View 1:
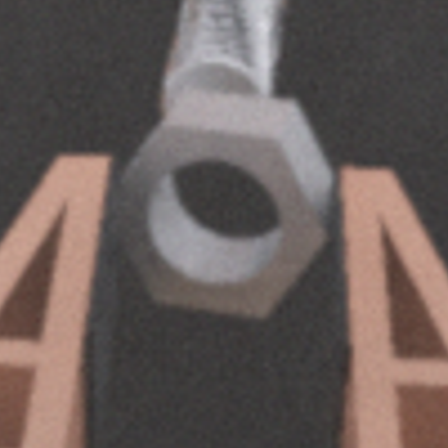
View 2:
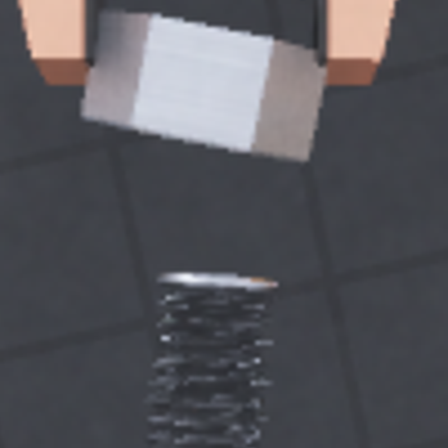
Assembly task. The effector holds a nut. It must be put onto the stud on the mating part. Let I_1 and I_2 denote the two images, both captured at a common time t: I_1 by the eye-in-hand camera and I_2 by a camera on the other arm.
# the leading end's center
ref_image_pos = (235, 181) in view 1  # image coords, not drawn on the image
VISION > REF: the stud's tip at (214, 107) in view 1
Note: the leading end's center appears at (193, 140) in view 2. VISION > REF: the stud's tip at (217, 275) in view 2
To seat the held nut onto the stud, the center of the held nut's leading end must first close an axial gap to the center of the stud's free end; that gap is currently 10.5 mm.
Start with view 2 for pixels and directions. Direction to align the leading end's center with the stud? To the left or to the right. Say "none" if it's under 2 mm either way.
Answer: right

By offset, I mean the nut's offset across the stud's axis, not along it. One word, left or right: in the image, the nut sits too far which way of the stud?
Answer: left

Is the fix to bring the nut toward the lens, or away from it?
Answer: Toward the lens, 1.6 mm.

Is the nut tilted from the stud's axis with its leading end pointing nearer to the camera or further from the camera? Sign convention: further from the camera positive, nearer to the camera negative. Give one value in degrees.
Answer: 5

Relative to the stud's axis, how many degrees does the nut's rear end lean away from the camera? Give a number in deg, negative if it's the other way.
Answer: -5

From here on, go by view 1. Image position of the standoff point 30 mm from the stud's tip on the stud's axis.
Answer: (180, 283)

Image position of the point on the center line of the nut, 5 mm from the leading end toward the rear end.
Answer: (223, 205)

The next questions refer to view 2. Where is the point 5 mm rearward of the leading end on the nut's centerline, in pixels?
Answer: (206, 77)

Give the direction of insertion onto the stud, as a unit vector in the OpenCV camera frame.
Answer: [-0.07, 0.99, 0.15]

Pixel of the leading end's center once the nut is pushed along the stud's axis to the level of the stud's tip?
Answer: (183, 273)

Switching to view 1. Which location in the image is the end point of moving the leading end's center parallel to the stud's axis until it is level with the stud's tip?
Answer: (244, 125)

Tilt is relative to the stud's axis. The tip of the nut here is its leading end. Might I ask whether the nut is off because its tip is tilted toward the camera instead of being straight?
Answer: No
